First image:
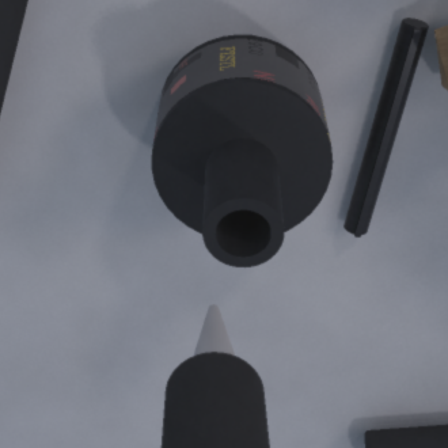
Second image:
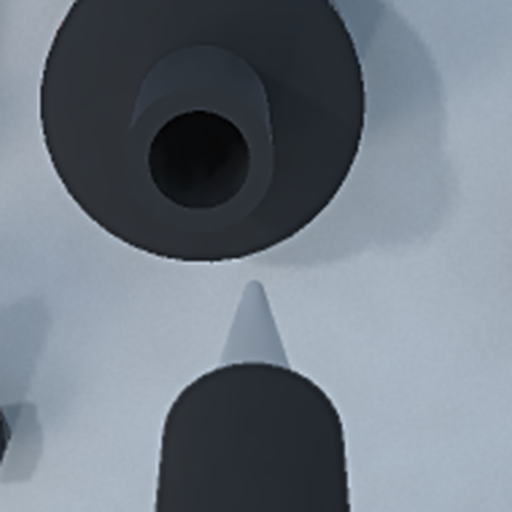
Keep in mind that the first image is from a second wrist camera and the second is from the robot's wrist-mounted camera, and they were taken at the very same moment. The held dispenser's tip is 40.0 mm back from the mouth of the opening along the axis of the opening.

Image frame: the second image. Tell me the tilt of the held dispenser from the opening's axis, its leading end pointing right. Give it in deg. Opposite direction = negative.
1
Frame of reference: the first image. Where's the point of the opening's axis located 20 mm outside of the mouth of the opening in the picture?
(244, 278)
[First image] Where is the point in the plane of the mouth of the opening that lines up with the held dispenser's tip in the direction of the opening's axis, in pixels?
(215, 213)
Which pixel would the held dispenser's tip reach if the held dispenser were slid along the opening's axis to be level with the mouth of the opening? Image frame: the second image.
(249, 201)
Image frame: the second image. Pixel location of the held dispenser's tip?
(254, 289)
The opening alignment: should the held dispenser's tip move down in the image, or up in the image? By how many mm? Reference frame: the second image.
5.9 mm up
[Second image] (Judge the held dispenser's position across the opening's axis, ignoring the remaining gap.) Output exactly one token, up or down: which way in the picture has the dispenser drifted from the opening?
down
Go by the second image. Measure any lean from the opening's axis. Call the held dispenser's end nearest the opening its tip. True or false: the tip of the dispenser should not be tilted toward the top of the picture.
True
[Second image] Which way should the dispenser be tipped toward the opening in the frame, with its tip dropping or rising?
dropping
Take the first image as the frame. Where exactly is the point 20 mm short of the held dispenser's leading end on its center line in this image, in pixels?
(214, 357)
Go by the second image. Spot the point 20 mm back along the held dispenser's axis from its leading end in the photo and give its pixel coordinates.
(253, 374)
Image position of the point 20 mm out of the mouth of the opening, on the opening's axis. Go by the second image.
(196, 197)
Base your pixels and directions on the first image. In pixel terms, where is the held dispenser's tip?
(213, 309)
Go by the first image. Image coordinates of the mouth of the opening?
(243, 233)
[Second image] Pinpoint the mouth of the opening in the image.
(199, 160)
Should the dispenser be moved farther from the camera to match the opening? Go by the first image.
Yes
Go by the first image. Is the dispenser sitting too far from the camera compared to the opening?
No
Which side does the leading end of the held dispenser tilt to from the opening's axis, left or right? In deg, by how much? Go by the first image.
1° left
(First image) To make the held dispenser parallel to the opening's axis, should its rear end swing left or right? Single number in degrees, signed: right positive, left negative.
-1
